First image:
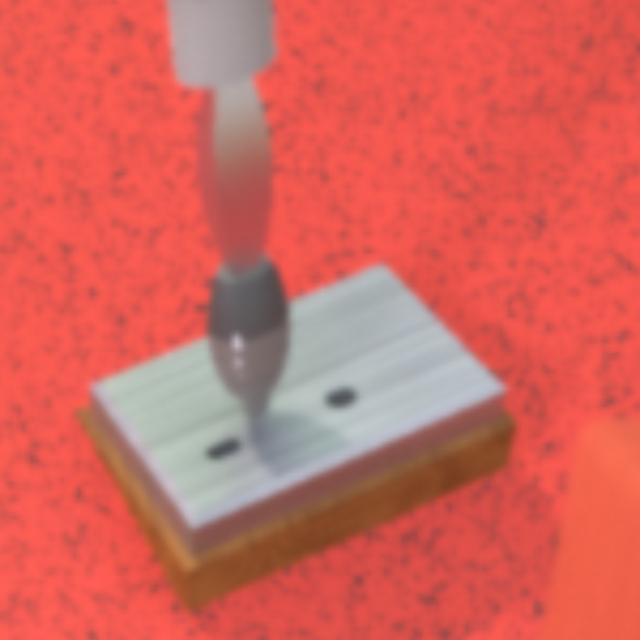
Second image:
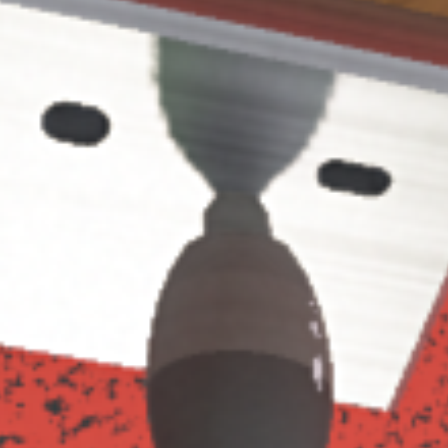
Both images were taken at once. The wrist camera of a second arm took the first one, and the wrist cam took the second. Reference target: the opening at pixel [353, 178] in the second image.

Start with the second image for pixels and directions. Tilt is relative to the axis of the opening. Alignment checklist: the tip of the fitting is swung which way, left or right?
right
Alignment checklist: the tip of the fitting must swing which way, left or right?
left
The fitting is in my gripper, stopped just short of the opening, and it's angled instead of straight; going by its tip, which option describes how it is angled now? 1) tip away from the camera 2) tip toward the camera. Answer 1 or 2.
2
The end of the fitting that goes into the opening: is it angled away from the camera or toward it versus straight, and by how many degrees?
Toward the camera, 11°
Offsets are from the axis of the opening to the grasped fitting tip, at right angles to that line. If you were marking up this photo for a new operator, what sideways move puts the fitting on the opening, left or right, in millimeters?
Right, 9.0 mm
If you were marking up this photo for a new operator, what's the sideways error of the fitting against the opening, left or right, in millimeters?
Left, 9.0 mm
